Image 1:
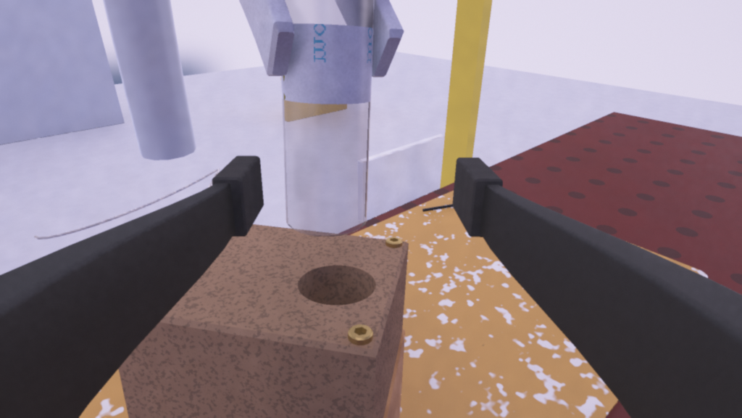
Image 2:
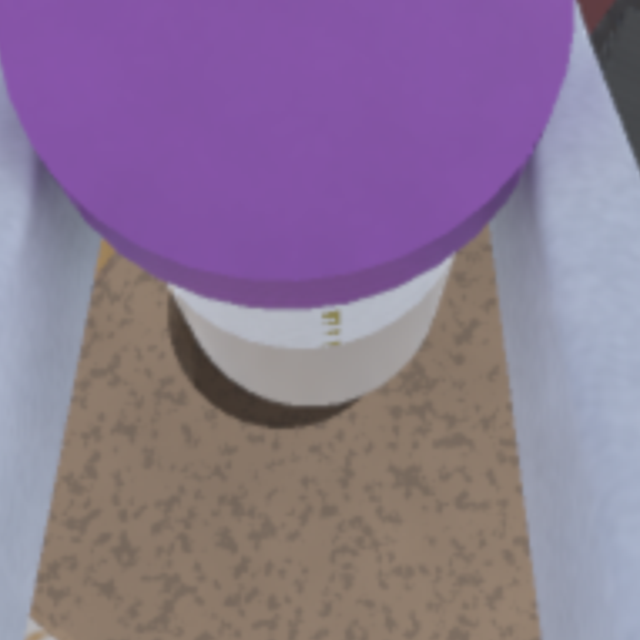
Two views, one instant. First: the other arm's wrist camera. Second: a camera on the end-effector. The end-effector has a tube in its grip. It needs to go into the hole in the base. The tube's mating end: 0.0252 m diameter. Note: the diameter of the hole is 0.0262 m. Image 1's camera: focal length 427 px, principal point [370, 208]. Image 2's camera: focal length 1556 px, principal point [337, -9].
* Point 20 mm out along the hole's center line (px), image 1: [337, 228]
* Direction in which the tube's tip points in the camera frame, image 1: [-0.04, 0.94, 0.34]
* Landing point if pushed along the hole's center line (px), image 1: [326, 284]
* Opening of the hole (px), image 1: [337, 283]
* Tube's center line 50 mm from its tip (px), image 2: [298, 134]

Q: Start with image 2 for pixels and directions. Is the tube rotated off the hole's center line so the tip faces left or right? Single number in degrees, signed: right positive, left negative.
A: 0
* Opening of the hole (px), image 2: [284, 307]
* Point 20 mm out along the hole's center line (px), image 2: [277, 273]
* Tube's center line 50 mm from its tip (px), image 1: [326, 54]
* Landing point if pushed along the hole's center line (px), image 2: [314, 314]
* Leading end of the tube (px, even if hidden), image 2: [311, 275]
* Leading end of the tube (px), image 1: [326, 222]
